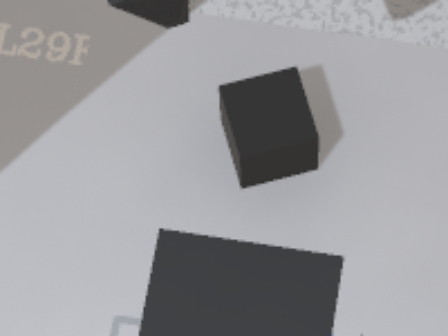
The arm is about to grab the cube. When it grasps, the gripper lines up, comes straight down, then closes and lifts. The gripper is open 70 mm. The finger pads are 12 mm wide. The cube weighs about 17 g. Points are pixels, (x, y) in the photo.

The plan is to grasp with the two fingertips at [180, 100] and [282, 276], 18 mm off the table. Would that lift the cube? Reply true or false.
false
